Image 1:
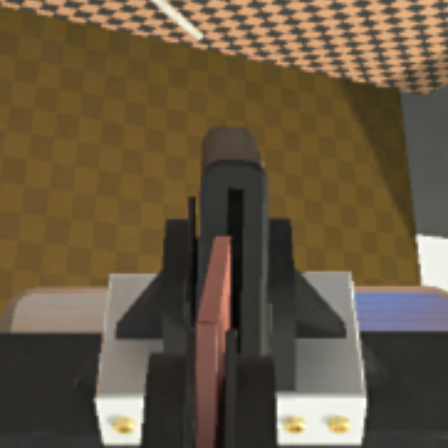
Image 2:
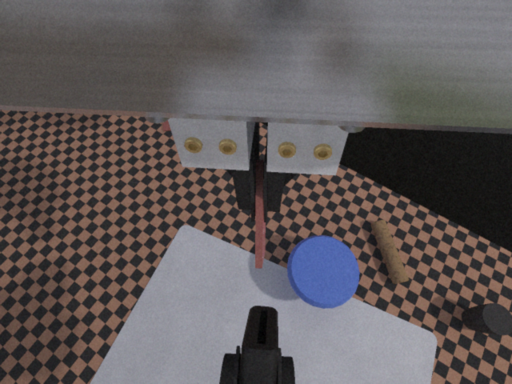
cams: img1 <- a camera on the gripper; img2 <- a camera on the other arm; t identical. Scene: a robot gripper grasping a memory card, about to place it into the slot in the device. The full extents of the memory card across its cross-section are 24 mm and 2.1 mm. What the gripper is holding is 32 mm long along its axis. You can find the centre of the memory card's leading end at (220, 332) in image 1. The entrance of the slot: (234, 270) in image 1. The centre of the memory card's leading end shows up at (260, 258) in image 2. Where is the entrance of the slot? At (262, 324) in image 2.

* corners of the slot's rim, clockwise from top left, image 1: (227, 188), (243, 188), (240, 354), (223, 353)
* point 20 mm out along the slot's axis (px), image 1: (238, 315)
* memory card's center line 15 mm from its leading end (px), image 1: (214, 380)
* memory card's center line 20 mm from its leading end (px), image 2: (261, 199)
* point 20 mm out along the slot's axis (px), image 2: (267, 266)
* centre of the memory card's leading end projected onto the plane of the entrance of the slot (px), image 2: (255, 325)
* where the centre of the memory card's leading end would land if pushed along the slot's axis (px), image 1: (219, 278)
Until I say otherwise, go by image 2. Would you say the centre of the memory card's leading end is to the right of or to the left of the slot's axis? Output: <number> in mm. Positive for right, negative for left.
-2.4
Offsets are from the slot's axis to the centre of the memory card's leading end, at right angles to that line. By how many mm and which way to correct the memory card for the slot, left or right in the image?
2.4 mm right
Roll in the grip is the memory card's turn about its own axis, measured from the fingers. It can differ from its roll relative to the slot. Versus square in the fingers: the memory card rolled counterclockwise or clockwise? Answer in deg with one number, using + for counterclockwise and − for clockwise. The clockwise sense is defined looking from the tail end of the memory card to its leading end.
0
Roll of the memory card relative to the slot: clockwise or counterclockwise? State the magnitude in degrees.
0°
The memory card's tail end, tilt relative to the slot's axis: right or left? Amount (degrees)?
4° left
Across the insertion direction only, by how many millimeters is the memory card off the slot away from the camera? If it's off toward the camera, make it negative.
-1.2 mm
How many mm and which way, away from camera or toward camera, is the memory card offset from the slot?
1.2 mm toward the camera.
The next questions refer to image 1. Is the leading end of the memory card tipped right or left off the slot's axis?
right
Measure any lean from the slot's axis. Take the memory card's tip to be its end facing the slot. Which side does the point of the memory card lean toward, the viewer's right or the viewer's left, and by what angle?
The viewer's right, 4°
